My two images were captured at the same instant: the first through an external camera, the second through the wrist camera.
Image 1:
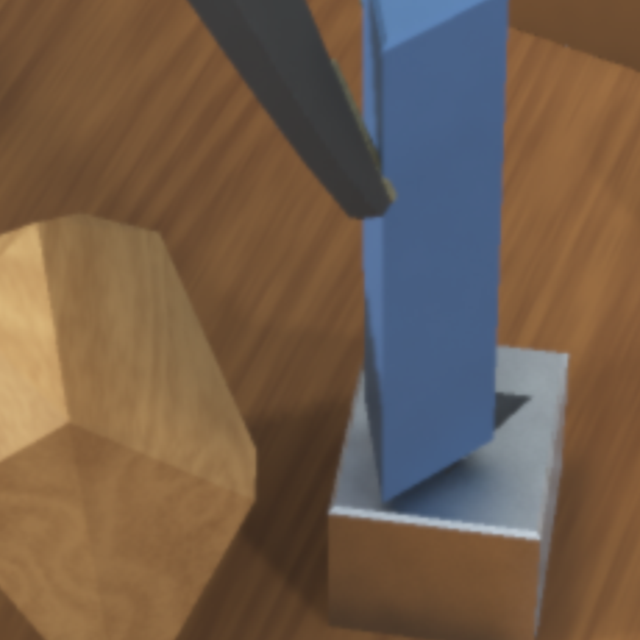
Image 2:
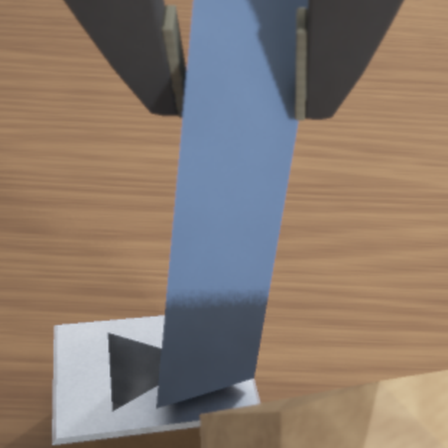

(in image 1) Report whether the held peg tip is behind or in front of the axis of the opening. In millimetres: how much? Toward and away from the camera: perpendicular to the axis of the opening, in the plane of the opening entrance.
12 mm in front

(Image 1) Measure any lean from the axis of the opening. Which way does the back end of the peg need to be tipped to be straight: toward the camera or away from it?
The back end needs to be tipped away from the camera.

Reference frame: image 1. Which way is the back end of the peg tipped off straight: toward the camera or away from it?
The back end is tipped toward the camera.

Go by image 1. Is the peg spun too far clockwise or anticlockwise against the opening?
clockwise
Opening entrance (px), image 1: (457, 416)
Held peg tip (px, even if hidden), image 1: (413, 450)
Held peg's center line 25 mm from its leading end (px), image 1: (414, 357)
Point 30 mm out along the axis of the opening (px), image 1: (461, 299)
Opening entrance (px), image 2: (141, 366)
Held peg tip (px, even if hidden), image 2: (194, 374)
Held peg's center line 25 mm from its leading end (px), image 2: (203, 297)
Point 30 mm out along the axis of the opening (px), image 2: (141, 273)
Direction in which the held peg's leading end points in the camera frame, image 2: [-0.15, 0.86, 0.49]
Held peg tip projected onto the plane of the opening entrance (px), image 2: (193, 380)
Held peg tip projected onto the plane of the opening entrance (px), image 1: (413, 459)
